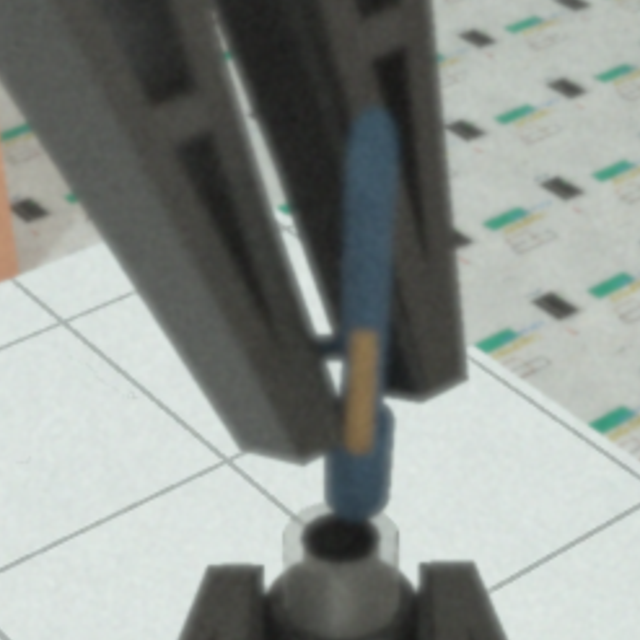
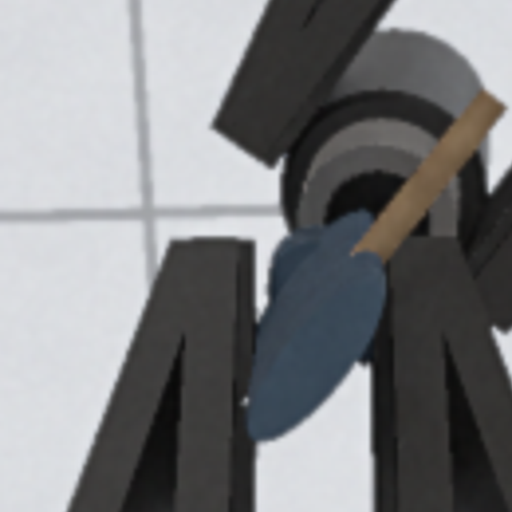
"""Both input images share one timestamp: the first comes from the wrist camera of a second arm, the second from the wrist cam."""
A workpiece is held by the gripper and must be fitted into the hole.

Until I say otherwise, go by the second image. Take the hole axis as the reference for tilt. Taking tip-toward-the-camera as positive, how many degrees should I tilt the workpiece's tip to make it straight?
10 degrees
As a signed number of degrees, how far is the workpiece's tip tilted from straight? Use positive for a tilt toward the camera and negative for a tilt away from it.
-10°
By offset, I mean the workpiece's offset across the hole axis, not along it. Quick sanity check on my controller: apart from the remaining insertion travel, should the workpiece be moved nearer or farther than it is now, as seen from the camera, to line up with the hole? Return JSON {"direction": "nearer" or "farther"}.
{"direction": "nearer"}
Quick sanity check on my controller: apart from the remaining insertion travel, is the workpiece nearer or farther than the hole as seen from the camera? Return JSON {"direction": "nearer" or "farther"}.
{"direction": "farther"}
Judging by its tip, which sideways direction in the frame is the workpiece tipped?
Left
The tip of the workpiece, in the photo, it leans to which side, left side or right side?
left
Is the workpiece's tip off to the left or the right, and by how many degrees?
The left, 2°
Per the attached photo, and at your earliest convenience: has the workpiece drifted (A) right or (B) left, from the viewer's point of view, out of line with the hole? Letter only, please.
B
